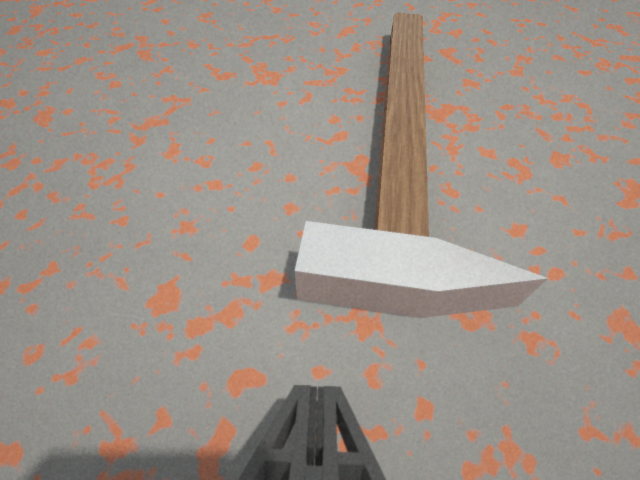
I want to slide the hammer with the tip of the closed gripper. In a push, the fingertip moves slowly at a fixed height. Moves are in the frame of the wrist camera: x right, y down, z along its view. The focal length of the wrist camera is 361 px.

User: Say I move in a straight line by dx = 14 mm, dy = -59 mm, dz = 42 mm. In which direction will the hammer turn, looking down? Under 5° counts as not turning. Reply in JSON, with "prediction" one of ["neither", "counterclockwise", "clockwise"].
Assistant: {"prediction": "clockwise"}
